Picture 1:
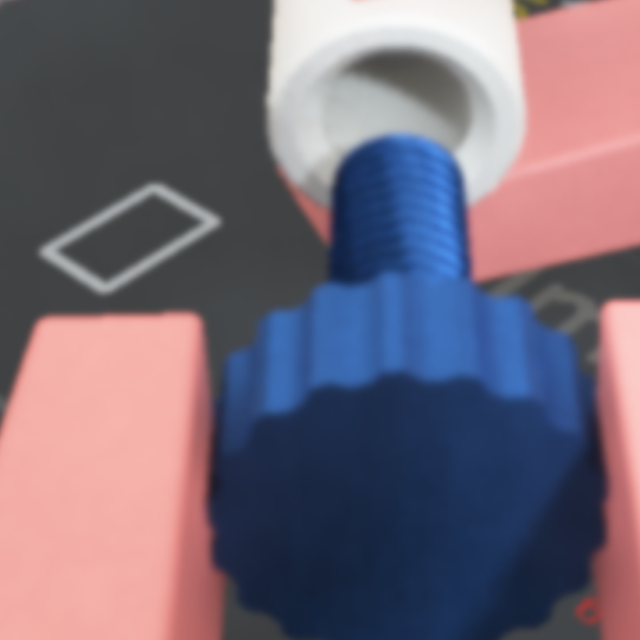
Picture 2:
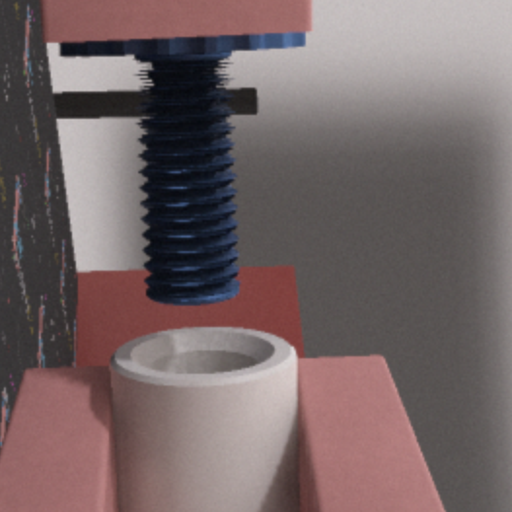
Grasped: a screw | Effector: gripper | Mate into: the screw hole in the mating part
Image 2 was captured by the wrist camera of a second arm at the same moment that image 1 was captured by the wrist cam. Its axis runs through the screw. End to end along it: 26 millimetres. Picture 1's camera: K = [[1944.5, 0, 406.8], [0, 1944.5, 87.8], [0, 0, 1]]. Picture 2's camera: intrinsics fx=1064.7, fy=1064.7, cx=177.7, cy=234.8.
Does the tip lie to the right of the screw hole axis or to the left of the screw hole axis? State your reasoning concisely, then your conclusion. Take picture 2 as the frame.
Tip at (192, 294), screw hole at (202, 351)
Gap along the axis ≈ 4.9 mm
Pushed straight in, it lands at (195, 351)
Its miss has a component of 7.6 px to the left
Scale that way ≈ 12.11 px/mm
Offset = 7.6 / 12.11 = 0.6 mm
So: Left
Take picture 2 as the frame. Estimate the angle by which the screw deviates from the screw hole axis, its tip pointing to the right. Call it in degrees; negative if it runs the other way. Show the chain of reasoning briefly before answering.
Tip at (192, 294)
10 mm back along its center line: (187, 172)
If it were straight, that would be at (187, 172)
The difference has a component of 0.0 px to the right
At about 12.5 px/mm, that's 0.0 / 12.5 = 0.0 mm
Its back end leans asin(0.0 / 10) = 0° that way
So: 0
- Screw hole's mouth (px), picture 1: (396, 128)
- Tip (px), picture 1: (398, 185)
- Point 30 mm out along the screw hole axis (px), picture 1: (406, 495)
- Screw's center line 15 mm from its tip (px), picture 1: (403, 359)
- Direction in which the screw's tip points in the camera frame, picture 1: [-0.02, -0.56, 0.83]
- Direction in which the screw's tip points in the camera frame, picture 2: [0.04, 0.98, 0.19]
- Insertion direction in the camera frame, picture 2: [0.04, 0.98, 0.19]
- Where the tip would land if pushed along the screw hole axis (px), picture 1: (396, 136)
